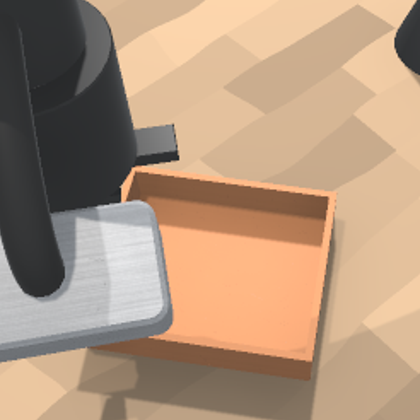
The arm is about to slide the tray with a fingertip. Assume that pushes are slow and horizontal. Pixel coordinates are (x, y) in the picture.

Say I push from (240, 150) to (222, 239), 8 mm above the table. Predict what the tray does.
It slides along with almost no turn.

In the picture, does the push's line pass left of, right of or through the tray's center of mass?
Through it

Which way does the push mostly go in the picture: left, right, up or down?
down
